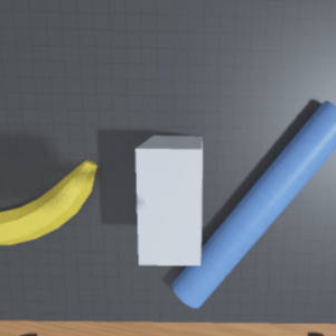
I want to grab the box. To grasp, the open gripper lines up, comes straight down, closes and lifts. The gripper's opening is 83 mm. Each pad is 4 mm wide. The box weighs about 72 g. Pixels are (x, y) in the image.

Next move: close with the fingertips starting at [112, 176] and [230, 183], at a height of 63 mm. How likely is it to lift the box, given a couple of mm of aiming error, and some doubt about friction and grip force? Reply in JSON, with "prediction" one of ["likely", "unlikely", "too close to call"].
{"prediction": "likely"}
